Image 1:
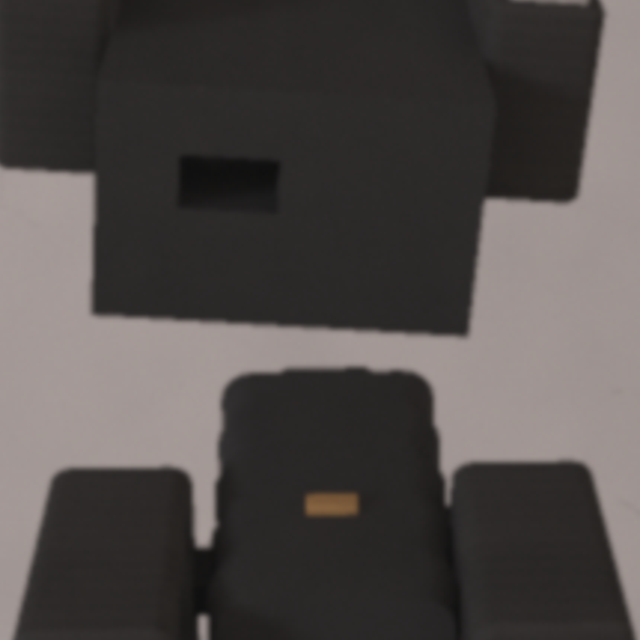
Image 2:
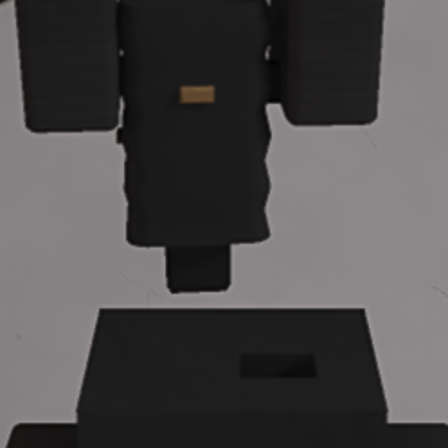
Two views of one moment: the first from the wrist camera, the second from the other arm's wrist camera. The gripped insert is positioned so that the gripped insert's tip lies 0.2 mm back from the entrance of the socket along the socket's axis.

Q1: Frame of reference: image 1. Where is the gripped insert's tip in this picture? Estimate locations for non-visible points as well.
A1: [326, 386]
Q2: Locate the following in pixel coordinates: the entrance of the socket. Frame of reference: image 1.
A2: [229, 184]
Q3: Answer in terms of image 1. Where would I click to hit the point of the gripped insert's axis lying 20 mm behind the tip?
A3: [331, 537]
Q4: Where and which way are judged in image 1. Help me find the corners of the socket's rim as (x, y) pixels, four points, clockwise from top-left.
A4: [179, 154], [281, 160], [277, 214], [177, 208]
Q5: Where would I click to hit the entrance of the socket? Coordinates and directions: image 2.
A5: [278, 365]
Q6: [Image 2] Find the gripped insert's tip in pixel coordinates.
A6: [198, 285]
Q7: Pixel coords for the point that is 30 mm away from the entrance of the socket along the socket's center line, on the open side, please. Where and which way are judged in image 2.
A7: [284, 84]
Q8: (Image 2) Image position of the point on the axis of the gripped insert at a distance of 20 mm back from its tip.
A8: [194, 124]
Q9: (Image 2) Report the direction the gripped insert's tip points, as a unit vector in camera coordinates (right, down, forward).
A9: [0.00, 0.90, 0.43]
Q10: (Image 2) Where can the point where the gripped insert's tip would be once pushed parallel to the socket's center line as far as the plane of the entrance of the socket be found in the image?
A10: [198, 286]
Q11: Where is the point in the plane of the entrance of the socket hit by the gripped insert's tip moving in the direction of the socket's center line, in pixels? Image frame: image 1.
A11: [326, 385]
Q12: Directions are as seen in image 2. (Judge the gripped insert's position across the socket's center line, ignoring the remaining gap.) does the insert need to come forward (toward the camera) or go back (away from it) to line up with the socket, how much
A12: forward, 17.1 mm
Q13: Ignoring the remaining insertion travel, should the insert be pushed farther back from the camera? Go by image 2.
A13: No.
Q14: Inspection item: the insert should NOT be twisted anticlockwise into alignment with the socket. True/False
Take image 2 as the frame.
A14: True
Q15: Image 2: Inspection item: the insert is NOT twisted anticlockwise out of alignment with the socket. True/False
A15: False
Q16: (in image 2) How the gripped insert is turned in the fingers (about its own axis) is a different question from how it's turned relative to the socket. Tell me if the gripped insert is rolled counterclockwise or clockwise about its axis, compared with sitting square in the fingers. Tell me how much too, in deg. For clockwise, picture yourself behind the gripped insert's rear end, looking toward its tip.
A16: 0°
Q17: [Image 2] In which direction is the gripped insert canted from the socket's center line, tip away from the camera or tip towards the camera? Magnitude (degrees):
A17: 0°
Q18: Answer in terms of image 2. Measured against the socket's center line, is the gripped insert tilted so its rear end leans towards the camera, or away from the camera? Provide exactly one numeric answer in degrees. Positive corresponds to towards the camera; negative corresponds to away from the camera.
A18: 0
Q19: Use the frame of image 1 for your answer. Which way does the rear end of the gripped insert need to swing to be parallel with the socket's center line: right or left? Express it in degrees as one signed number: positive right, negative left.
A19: 0
